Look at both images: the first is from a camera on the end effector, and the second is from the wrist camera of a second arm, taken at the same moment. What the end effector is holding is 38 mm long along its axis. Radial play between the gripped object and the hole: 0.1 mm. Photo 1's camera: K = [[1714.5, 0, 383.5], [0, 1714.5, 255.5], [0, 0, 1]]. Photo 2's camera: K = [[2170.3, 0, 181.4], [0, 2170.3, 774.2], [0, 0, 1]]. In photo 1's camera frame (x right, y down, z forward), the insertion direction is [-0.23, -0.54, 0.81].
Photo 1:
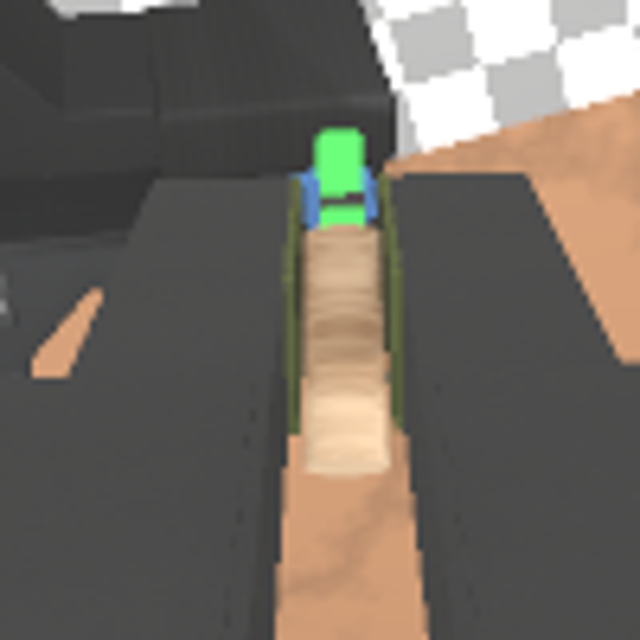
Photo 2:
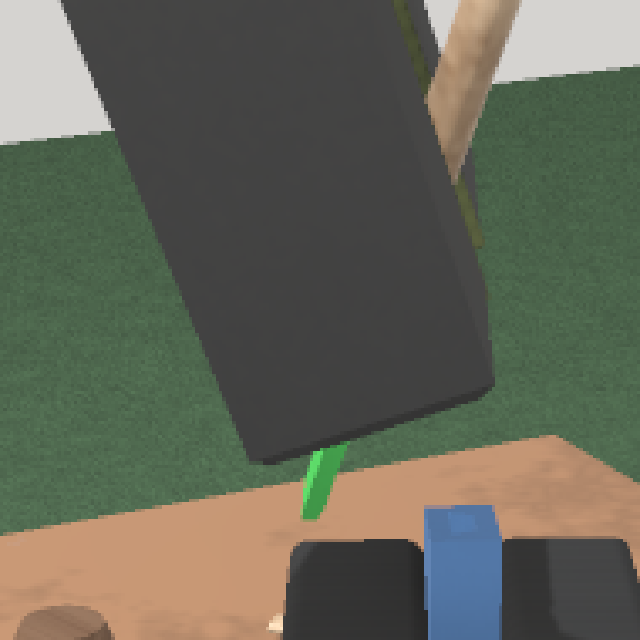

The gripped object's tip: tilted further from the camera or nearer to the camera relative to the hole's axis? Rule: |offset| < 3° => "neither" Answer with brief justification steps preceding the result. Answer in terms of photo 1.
Tip at (339, 133)
30 mm back along its center line: (345, 385)
If it were straight, that would be at (411, 301)
The difference has a component of 67.5 px further from the camera
At about 8.9 px/mm, that's 67.5 / 8.9 = 7.6 mm
Its tail end leans asin(7.6 / 30) = 15° that way, so its tip points nearer to the camera
=> Nearer
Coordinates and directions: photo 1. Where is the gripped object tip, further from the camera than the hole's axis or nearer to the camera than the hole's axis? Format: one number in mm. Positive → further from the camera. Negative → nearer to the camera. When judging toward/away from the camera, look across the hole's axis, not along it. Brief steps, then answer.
Photo 1: tip at (339, 133), hole at (341, 206)
Photo 2: tip at (309, 510), hole at (462, 523)
Let g be the gap along the axis, d the offset away from photo 1's camera, and s the offset to the right in photo 1
s ≈ 2.7 mm
In photo 1 it looks -6.9 mm out along the axis: 0.56 g + 0.83 d - 0.01 s = -6.9
In photo 2 it looks 0.8 mm out along the axis: 0.96 g + 0.1 d + 0.27 s = 0.8
Solving: g = 1.0 mm, d = -9.0 mm
=> -9.0
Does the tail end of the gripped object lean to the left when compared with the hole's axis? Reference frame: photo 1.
Yes
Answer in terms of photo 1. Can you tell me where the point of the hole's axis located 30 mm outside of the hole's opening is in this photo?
(410, 380)
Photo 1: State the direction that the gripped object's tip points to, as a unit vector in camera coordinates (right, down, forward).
[-0.03, -0.80, 0.60]
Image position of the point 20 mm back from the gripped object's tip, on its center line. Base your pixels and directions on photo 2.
(417, 206)
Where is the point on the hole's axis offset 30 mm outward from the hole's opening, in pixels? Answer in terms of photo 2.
(467, 0)
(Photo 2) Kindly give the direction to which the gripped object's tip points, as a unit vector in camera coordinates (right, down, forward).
[-0.27, 0.78, 0.56]
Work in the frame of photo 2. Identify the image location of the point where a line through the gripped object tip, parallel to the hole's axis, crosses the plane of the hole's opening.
(309, 526)
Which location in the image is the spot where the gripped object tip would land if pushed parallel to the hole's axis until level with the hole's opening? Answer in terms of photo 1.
(337, 128)
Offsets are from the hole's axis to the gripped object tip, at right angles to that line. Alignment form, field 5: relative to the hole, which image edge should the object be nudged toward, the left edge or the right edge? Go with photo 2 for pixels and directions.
Right edge
